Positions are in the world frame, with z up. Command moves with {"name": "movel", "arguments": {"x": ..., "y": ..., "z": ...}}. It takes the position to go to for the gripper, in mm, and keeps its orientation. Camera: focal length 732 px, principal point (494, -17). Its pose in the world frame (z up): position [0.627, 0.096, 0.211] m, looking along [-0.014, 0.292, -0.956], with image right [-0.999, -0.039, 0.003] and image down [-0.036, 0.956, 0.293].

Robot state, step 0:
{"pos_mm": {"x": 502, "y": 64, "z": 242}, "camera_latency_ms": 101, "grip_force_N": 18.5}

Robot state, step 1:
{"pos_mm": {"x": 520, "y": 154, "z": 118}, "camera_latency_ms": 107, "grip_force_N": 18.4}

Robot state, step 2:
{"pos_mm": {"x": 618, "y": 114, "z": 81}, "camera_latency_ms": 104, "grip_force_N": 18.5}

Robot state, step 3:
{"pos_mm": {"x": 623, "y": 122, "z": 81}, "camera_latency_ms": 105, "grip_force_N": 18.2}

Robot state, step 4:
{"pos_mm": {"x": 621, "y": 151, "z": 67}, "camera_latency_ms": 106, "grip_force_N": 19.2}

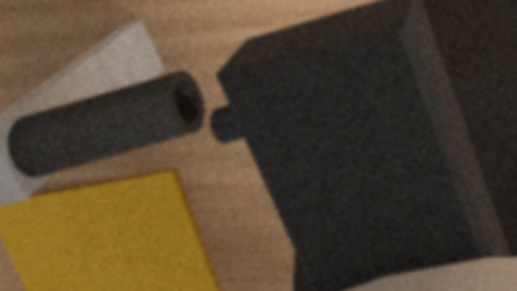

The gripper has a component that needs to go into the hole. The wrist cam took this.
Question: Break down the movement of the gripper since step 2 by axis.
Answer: {"x": 3, "y": 37, "z": -14}
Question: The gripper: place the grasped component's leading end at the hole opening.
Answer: {"name": "movel", "arguments": {"x": 631, "y": 150, "z": 58}}
